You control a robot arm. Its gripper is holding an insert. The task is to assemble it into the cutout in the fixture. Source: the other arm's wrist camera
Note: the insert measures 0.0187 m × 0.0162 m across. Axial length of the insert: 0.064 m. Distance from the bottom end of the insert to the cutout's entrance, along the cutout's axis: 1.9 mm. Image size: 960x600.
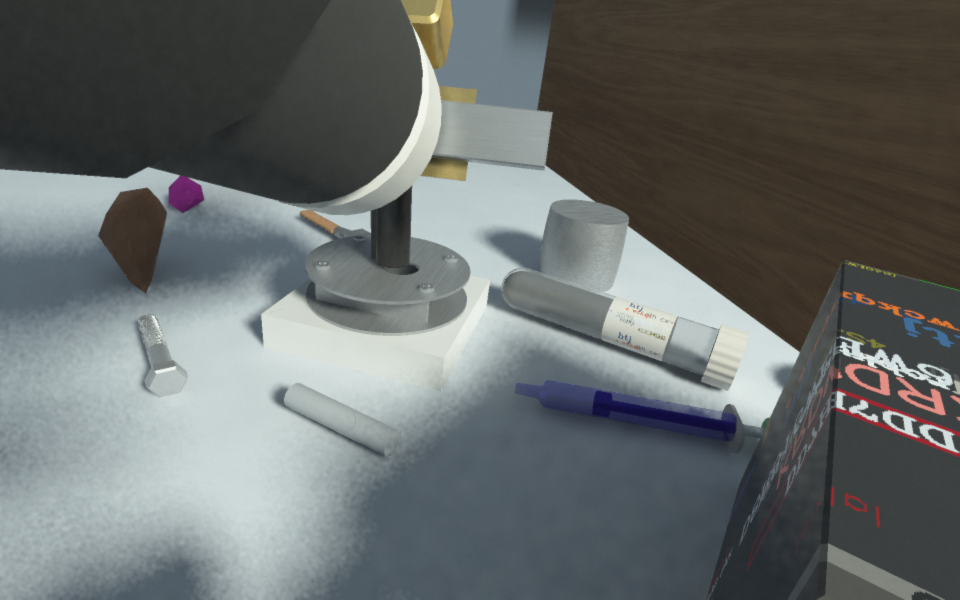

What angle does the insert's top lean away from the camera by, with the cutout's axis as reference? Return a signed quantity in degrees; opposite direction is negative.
0
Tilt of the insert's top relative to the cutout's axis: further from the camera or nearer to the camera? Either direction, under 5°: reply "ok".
ok
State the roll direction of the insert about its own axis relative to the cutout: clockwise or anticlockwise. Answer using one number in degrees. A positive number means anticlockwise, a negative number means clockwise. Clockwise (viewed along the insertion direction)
-2
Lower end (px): (393, 261)
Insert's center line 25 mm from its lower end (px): (393, 211)
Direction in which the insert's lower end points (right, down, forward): [-0.09, 0.89, 0.46]
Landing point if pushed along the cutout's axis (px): (392, 265)
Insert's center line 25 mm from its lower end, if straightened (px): (395, 211)
